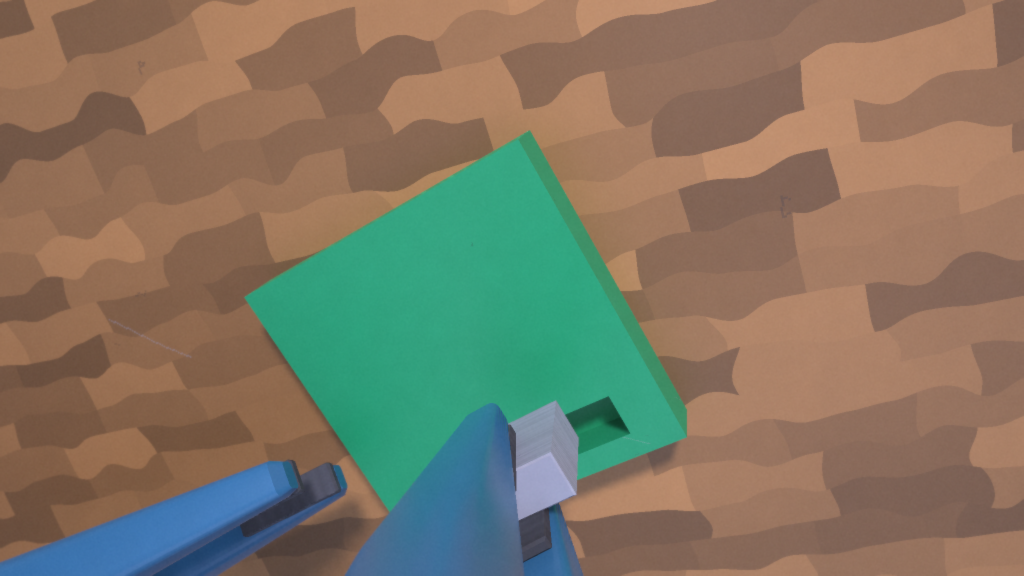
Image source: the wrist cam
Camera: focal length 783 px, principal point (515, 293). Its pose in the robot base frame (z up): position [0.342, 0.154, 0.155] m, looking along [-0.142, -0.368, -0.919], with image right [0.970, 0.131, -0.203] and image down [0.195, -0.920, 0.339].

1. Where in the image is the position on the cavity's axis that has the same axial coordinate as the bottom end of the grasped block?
(568, 464)
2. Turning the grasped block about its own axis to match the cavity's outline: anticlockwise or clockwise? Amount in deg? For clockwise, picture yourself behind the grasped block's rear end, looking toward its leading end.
0°
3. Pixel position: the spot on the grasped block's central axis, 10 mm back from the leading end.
(518, 464)
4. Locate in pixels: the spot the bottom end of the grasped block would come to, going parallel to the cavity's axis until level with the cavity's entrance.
(535, 409)
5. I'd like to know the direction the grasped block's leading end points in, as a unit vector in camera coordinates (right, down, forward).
[0.09, -0.28, 0.96]
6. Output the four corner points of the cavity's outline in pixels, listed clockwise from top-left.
(525, 431), (608, 396), (630, 433), (546, 467)
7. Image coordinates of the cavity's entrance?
(576, 432)
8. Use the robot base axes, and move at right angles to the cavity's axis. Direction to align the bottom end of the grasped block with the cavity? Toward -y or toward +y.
-y
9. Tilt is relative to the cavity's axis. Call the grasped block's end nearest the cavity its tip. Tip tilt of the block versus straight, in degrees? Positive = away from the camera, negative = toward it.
+6°
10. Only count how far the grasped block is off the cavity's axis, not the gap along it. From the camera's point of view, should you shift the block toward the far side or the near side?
The far side
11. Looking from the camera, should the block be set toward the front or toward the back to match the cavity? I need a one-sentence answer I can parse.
It should be set toward the back.
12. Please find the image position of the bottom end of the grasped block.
(523, 439)
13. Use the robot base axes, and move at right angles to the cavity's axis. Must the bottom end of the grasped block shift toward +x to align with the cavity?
Yes
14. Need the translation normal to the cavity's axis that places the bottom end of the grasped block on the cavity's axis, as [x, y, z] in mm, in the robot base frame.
[9.5, -3.3, 0.0]
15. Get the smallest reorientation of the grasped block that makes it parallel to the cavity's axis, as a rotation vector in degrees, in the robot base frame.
[5, -6, 0]
